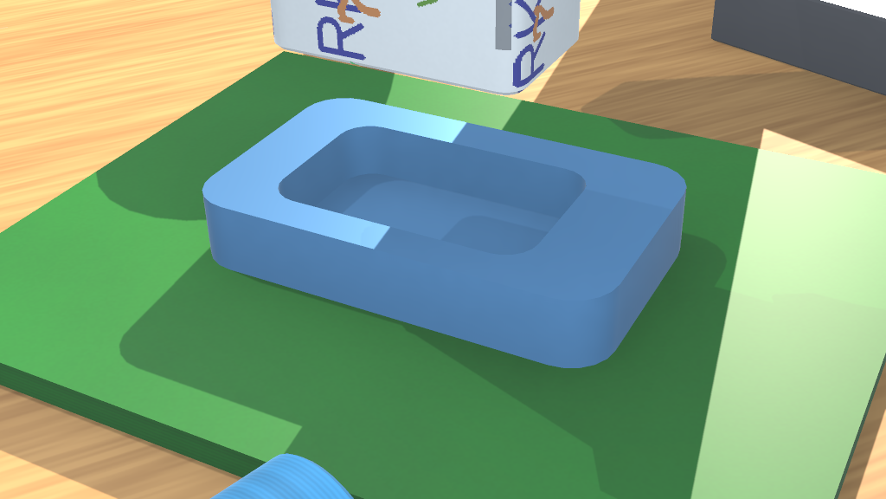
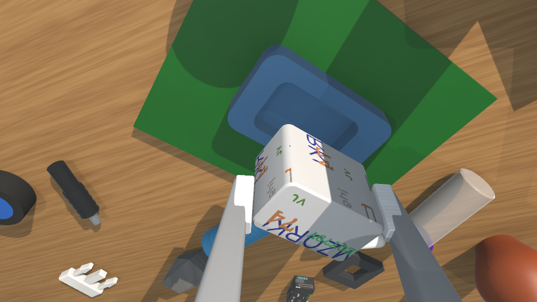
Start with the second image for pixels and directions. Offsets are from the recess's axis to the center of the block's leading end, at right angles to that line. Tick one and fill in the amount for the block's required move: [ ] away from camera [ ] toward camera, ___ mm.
Toward camera, 2.1 mm
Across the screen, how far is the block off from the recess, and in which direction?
0.8 mm to the left
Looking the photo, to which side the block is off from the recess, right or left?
Left
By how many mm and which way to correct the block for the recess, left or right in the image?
0.8 mm right
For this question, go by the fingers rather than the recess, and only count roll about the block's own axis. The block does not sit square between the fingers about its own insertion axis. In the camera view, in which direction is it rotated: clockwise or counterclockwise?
Clockwise
